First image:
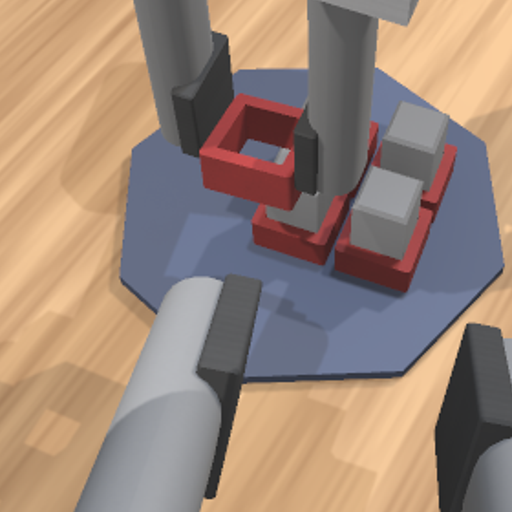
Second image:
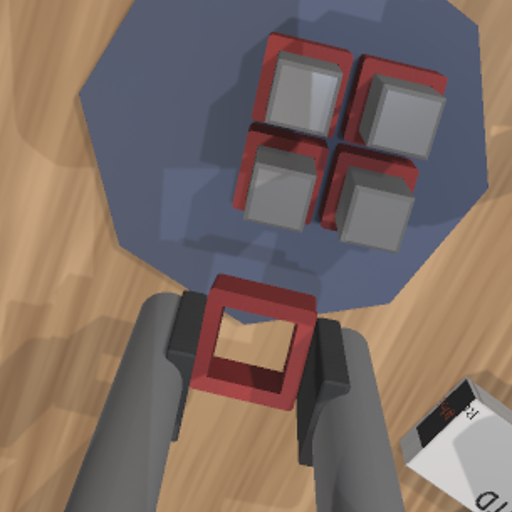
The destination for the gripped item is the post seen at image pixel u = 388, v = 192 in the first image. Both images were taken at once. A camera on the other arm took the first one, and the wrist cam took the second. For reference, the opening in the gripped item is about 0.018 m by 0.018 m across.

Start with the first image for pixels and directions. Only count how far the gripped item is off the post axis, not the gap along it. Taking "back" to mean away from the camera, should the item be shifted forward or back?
back

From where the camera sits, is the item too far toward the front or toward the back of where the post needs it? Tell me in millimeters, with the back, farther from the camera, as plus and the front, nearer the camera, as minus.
-14.5 mm

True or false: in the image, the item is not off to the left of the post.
False

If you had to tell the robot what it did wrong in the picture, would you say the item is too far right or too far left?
I'd say it's too far left.

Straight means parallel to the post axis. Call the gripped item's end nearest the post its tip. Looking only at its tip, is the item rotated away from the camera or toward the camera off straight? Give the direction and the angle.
Toward the camera, 8.3°
